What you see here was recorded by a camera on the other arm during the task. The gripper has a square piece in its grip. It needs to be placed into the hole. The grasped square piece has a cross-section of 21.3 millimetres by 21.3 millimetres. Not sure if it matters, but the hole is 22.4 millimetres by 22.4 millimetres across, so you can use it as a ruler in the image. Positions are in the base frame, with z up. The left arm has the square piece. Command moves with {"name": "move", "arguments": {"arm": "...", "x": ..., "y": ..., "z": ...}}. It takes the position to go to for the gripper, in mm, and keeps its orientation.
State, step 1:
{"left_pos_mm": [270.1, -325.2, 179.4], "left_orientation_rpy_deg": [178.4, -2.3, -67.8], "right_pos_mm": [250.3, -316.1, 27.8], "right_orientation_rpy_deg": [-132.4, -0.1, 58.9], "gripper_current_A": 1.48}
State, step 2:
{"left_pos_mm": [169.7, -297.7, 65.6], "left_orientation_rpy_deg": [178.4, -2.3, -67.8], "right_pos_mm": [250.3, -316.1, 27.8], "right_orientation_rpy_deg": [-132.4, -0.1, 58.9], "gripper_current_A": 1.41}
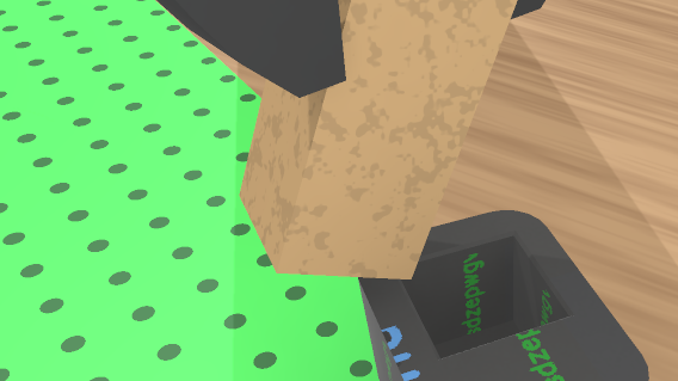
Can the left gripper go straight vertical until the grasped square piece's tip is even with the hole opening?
{"name": "move", "arguments": {"arm": "left", "x": 169.7, "y": -297.7, "z": 56.6}}
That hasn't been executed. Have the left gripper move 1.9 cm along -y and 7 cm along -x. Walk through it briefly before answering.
Now at [169.7, -297.7, 65.6]
Move by [-70.0, -19.0, 0.0]
x: 169.7 - 70.0 = 99.7
y: -297.7 - 19.0 = -316.7
z: 65.6 + 0.0 = 65.6
Answer: {"name": "move", "arguments": {"arm": "left", "x": 99.7, "y": -316.7, "z": 65.6}}
